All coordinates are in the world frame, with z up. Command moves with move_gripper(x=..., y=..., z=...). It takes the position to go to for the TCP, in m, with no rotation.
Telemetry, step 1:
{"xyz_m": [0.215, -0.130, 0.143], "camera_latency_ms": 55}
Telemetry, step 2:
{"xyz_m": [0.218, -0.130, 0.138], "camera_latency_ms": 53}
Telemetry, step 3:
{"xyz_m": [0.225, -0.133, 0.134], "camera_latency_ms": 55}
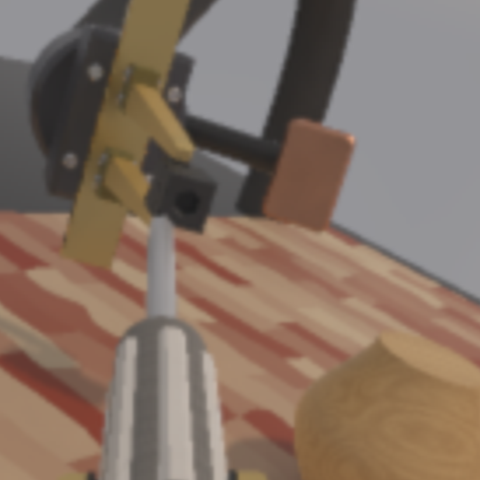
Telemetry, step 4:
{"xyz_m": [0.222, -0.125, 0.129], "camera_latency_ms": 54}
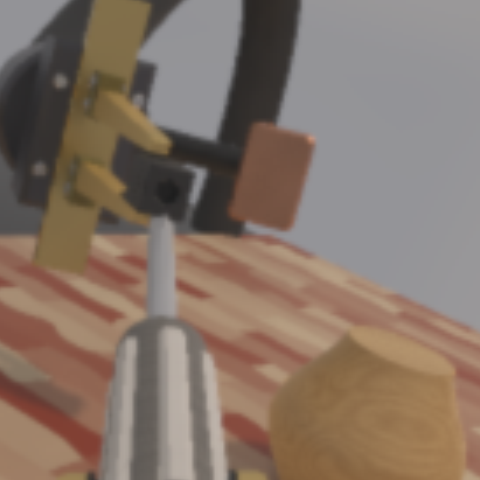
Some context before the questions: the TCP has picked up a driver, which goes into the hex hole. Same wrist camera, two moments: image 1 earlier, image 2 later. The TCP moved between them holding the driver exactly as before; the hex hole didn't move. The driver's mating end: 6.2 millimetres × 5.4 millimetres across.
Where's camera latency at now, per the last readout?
54 ms

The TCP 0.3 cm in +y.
move_gripper(x=0.222, y=-0.122, z=0.129)
